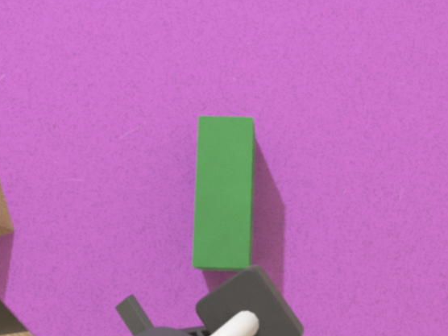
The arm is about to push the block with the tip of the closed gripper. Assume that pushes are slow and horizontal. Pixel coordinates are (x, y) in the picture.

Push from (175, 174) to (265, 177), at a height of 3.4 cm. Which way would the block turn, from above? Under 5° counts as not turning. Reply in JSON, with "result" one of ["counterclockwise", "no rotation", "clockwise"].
{"result": "clockwise"}
